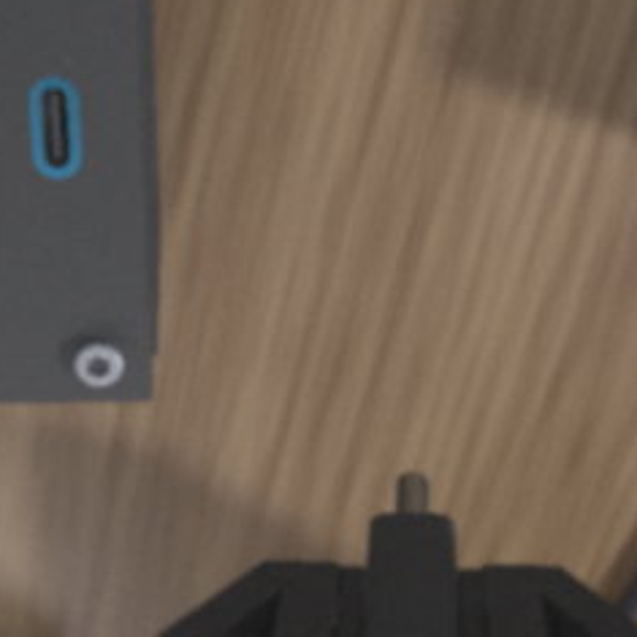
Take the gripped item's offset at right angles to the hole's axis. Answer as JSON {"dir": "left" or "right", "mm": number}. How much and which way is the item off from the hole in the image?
{"dir": "right", "mm": 28.9}
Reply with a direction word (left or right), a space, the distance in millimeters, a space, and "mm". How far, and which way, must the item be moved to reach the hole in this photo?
left 28.9 mm
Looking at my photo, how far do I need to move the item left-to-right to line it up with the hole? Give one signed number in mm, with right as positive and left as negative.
-28.9 mm
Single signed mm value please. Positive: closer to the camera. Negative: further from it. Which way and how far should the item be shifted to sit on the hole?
16.7
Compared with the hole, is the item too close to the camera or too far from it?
Too far
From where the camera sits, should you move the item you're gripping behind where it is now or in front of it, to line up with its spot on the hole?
In front
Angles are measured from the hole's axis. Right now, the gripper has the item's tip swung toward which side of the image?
Right
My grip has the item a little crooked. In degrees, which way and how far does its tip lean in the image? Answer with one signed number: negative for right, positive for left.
-11°
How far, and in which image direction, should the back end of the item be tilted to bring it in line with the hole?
11° to the right
